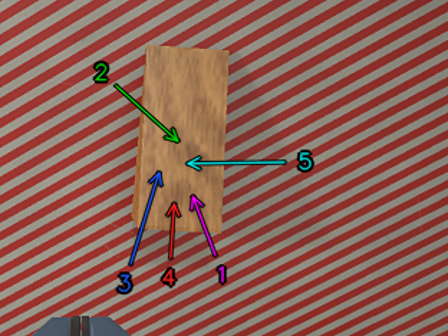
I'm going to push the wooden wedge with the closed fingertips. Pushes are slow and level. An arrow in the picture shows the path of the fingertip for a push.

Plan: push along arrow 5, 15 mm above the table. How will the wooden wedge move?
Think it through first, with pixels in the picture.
The push goes from (284, 162) to (188, 163).
In the picture, it goes mostly left.
The center of mass is at (178, 162).
The push's line passes through the center of mass.
Pushing left, through the center of mass, slides it with almost no turn.
Answer: It slides along with almost no turn.
